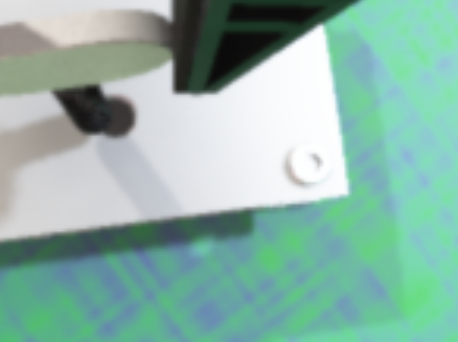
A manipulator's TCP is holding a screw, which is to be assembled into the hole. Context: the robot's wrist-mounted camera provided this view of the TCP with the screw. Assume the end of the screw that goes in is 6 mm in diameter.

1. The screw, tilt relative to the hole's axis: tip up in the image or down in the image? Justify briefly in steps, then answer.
Tip at (93, 116)
30 mm back along its center line: (66, 71)
If it were straight, that would be at (88, 82)
The difference has a component of 11.7 px up in the image
At about 8.28 px/mm, that's 11.7 / 8.28 = 1.4 mm
Its tail end leans asin(1.4 / 30) = 3° that way, so its tip points down in the image
Final answer: Down

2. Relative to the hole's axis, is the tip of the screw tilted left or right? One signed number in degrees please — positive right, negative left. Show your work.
Tip at (93, 116)
30 mm back along its center line: (66, 71)
If it were straight, that would be at (88, 82)
The difference has a component of 22.6 px left
At about 8.44 px/mm, that's 22.6 / 8.44 = 2.7 mm
Its tail end leans asin(2.7 / 30) = 5° that way, so its tip points right
Final answer: 5

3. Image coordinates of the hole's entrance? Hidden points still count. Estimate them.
(115, 116)

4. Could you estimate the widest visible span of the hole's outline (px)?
41 px

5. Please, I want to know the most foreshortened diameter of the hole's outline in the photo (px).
41 px

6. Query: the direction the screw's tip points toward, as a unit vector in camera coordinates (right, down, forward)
[0.09, 0.06, 0.99]

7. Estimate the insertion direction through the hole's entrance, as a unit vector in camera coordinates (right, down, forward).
[0.00, 0.01, 1.00]

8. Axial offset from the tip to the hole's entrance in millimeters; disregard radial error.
Can't tell exactly when looking along the axis: roughly 2 to 18 mm. A side view would settle it.

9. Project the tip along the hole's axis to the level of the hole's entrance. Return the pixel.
(93, 120)

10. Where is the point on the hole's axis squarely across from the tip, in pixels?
(115, 112)
